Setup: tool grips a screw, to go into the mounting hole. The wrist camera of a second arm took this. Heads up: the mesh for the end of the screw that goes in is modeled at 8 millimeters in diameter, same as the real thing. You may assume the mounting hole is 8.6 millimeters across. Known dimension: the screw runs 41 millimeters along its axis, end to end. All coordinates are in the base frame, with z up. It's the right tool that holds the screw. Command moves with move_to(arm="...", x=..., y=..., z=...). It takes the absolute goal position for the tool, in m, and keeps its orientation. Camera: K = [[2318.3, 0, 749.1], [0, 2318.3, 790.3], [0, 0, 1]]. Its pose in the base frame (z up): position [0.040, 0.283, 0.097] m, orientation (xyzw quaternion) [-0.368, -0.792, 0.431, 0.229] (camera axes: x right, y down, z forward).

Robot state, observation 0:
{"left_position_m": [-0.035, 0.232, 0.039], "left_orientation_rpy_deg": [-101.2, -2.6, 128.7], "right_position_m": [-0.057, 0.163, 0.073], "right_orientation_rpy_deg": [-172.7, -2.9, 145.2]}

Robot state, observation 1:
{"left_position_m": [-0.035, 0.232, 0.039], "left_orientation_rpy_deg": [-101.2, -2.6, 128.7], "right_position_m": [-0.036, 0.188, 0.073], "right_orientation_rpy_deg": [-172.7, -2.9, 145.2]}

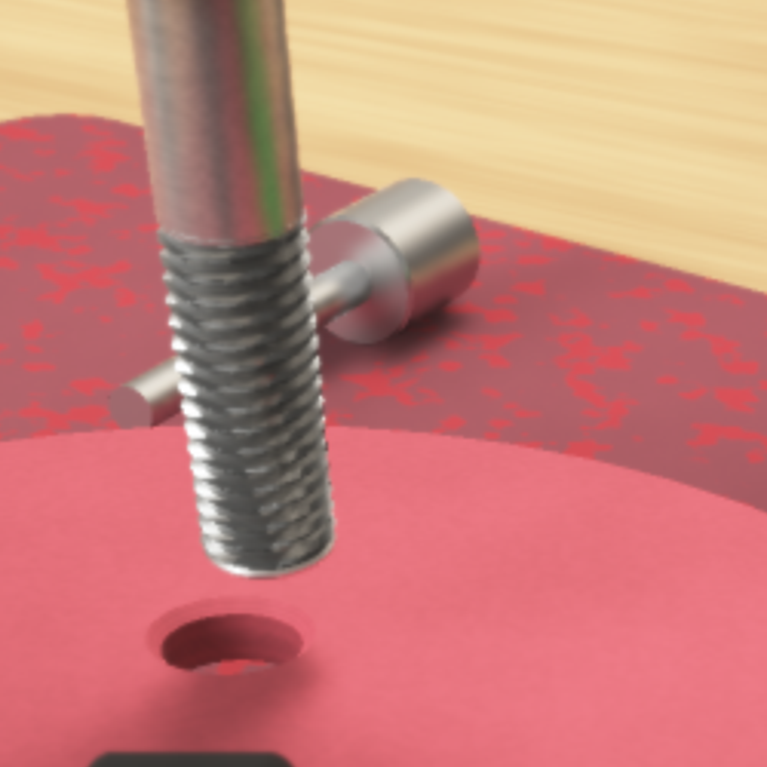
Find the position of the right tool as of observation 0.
[-0.057, 0.163, 0.073]

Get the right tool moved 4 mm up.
move_to(arm="right", x=-0.036, y=0.188, z=0.077)

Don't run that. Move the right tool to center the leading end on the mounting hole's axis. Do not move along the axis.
move_to(arm="right", x=-0.036, y=0.184, z=0.073)
